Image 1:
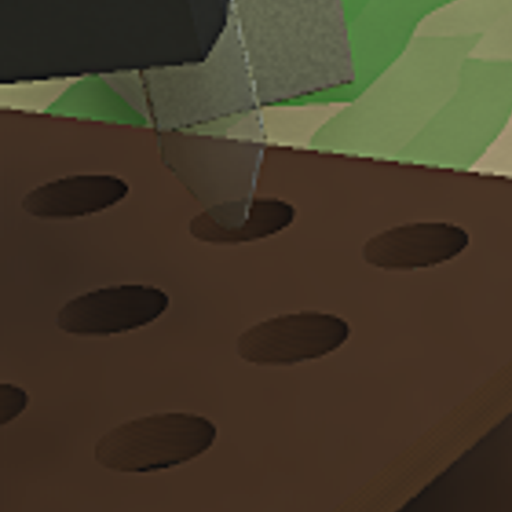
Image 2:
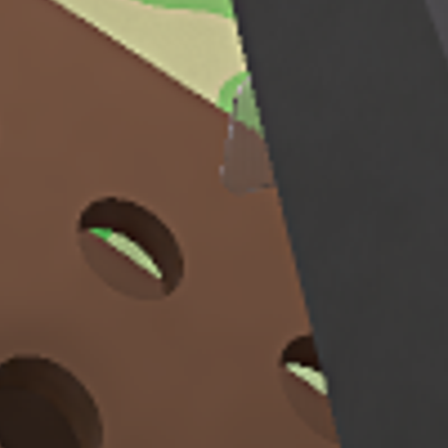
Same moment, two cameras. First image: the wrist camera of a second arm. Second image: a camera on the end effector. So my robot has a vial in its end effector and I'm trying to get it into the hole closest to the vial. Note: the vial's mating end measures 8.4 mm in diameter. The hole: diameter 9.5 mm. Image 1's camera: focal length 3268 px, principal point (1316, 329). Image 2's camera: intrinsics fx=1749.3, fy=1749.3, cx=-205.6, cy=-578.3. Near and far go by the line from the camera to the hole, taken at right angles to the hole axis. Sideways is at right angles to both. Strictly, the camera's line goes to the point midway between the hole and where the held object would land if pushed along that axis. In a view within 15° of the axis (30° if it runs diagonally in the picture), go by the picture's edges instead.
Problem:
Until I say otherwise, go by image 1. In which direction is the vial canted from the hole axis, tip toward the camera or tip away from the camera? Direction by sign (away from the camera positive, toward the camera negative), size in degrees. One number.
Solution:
+7.8

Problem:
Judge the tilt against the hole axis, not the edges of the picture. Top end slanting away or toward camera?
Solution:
toward

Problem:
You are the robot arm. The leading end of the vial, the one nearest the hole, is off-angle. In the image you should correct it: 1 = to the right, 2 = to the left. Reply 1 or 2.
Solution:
2

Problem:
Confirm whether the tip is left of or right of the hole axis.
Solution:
left

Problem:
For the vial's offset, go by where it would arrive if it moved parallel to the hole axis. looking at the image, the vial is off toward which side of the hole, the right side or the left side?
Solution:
the left side

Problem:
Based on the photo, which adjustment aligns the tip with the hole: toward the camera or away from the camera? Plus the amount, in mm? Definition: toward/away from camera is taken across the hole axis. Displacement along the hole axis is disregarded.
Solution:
3.0 mm away

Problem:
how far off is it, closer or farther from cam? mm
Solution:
closer, 3.0 mm

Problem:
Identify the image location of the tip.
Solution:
(232, 222)

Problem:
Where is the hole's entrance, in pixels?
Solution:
(292, 338)

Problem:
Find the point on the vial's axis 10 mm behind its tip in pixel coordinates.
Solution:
(207, 121)

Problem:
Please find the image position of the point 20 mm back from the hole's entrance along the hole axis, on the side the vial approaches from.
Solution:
(250, 127)

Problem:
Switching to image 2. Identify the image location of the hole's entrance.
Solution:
(130, 248)

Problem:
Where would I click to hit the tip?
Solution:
(232, 183)

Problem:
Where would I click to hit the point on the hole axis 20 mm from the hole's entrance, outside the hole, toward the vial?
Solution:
(219, 95)

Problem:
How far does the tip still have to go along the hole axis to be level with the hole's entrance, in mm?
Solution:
13.1 mm

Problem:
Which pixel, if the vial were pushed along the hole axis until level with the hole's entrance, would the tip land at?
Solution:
(173, 280)

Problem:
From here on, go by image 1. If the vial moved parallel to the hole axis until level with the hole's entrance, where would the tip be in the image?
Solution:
(260, 360)

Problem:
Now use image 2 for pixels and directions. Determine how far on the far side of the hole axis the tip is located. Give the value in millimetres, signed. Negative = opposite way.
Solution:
0.0
